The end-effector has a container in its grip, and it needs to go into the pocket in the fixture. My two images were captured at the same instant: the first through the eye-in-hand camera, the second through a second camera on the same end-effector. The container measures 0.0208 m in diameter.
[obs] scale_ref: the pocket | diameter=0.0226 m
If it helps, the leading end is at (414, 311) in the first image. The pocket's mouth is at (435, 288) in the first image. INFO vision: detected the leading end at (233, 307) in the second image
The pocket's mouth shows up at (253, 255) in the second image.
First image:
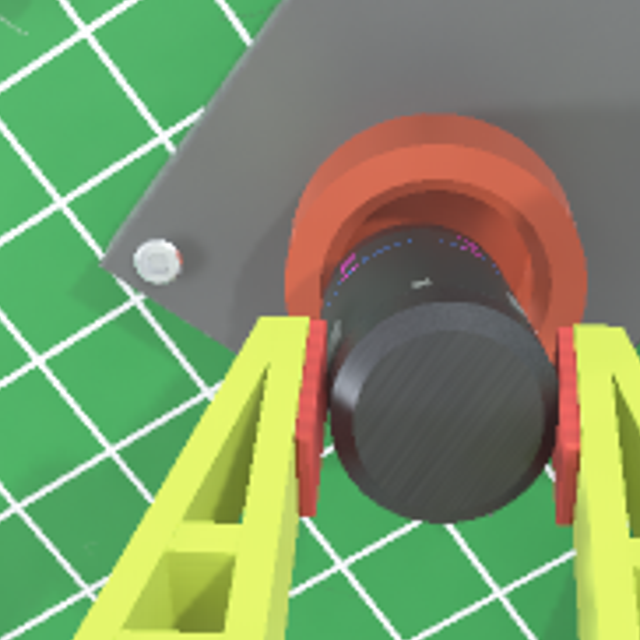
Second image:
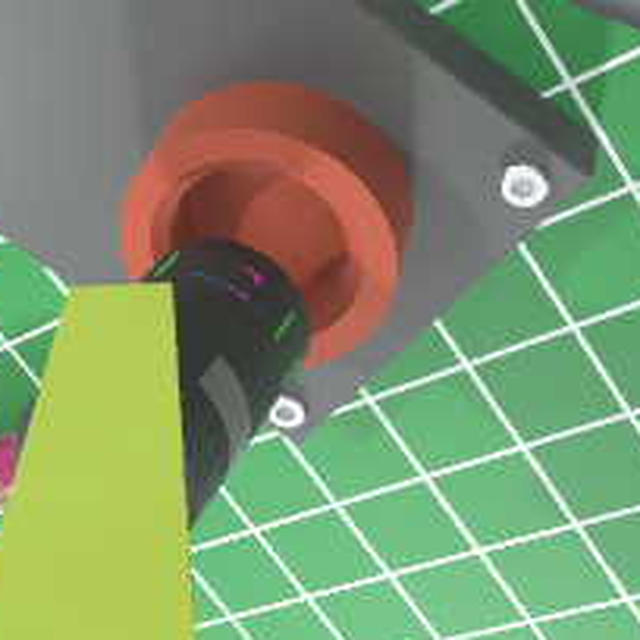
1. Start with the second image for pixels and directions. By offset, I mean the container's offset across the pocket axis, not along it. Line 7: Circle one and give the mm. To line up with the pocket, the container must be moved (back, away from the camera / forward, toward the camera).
Forward, toward the camera, 2.6 mm
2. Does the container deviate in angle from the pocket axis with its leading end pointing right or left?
right
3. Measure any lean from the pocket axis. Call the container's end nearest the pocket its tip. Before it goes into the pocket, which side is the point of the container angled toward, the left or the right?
It's angled toward the right.
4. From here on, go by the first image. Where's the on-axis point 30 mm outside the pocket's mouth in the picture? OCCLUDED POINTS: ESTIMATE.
(443, 408)
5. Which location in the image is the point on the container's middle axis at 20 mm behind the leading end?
(431, 366)
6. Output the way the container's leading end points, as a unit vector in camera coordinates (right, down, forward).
[-0.08, -0.23, 0.97]
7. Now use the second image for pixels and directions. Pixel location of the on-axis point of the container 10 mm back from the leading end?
(199, 350)
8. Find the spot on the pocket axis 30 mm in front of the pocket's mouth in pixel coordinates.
(184, 408)
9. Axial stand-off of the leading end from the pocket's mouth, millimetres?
7.8 mm
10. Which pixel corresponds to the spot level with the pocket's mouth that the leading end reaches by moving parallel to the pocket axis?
(249, 271)
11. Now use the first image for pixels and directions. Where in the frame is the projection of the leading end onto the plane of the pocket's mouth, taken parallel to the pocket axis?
(413, 283)
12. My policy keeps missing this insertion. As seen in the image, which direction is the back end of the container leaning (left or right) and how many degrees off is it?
Right, 4 degrees
